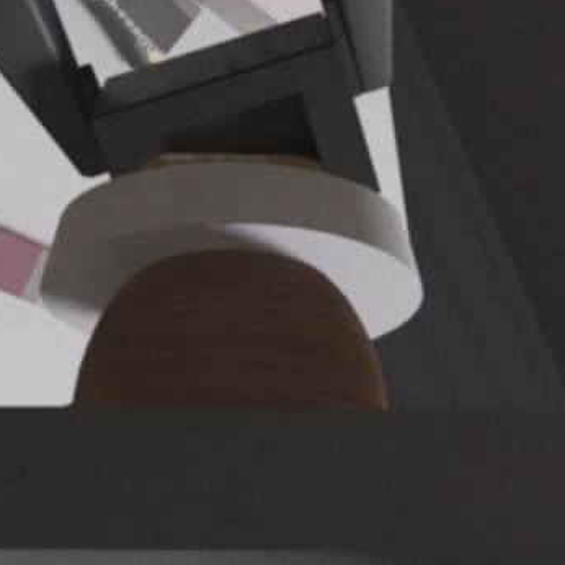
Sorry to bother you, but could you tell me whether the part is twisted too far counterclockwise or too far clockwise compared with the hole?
Clockwise
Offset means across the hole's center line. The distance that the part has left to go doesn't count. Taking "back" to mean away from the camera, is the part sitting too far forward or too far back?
too far forward
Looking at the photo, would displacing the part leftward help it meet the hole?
No
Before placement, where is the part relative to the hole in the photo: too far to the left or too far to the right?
It's too far to the left.
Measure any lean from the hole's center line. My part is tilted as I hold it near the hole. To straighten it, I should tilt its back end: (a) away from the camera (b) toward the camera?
b
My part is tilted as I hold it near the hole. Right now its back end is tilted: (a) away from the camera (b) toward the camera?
a
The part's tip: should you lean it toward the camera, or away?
away
